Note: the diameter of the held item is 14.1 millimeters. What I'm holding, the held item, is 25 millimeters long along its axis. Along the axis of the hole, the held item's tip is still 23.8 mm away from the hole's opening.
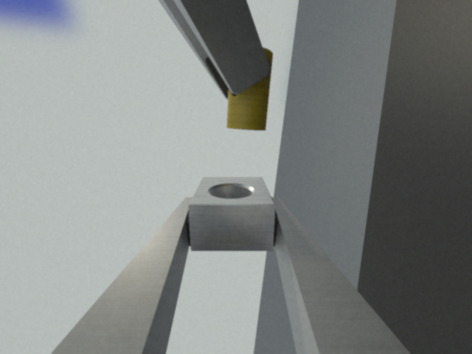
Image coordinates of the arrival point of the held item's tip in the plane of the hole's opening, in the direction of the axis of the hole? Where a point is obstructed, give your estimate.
(245, 191)
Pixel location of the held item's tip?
(245, 128)
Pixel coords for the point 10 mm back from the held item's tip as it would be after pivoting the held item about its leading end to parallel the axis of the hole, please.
(246, 99)
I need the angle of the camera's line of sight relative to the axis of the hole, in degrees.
71 degrees
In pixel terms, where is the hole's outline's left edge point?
(210, 189)
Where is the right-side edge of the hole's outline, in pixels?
(252, 190)
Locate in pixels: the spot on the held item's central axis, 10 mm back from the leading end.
(248, 99)
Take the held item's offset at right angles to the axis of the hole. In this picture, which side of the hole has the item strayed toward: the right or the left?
It has strayed toward the right.
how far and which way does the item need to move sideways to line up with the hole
5.4 mm left
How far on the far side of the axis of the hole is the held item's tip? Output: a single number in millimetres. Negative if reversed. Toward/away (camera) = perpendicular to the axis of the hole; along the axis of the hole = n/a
-1.5
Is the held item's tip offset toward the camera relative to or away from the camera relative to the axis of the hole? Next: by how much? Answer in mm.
toward, 1.5 mm
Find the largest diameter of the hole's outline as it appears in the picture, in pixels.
42 px
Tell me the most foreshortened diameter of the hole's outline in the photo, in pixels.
14 px
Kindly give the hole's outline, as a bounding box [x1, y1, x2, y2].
[210, 183, 252, 197]
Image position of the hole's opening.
(231, 190)
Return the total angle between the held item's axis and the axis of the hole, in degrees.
4 degrees
